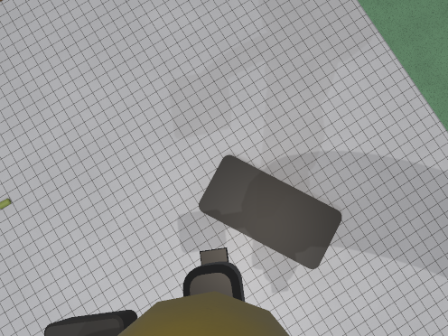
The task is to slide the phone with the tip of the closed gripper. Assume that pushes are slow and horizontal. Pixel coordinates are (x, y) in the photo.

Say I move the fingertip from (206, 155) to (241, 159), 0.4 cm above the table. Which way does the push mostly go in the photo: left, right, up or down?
right

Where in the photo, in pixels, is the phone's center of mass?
(270, 211)

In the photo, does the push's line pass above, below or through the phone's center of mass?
Above it

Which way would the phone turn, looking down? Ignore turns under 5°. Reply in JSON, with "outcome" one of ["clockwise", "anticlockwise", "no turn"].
{"outcome": "clockwise"}
